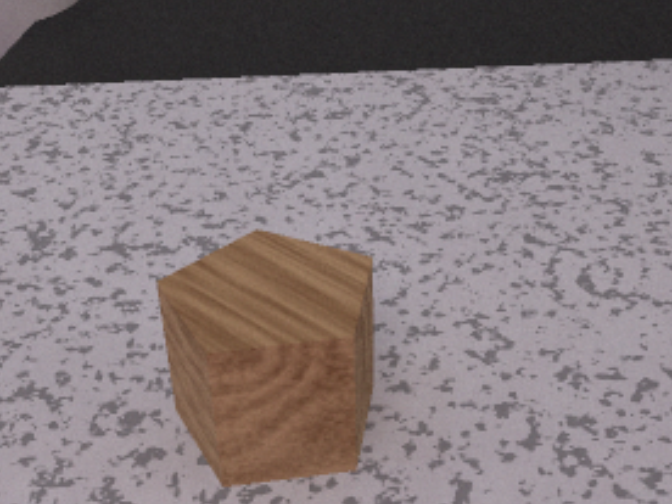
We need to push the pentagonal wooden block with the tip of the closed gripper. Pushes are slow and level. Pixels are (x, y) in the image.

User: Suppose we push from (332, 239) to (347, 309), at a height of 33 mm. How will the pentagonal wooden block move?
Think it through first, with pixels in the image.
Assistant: In the image, it goes mostly down.
The center of mass is at (274, 357). Projected to the push's height, it's at (271, 322).
The push's line passes right of the center of mass.
Pushing down, right of the center of mass, turns it clockwise.
Answer: It slides, and turns clockwise by about 35° (seen from above).
